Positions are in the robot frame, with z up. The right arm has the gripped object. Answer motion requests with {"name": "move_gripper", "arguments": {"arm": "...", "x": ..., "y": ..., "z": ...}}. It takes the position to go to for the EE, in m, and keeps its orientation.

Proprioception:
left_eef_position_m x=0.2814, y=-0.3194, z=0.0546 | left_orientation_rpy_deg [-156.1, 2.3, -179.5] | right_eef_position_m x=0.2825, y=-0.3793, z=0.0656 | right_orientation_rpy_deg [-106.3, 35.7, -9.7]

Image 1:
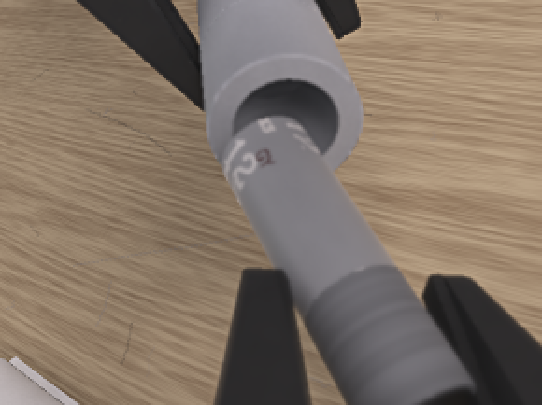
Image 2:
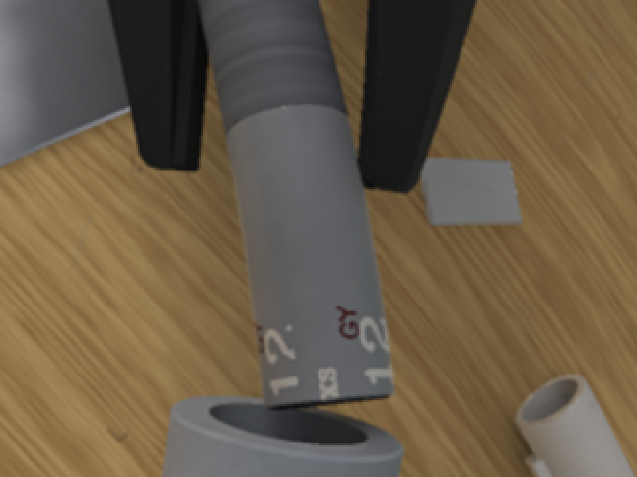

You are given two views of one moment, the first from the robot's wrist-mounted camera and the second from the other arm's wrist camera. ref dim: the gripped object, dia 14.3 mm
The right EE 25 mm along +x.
{"name": "move_gripper", "arguments": {"arm": "right", "x": 0.3075, "y": -0.3793, "z": 0.0656}}
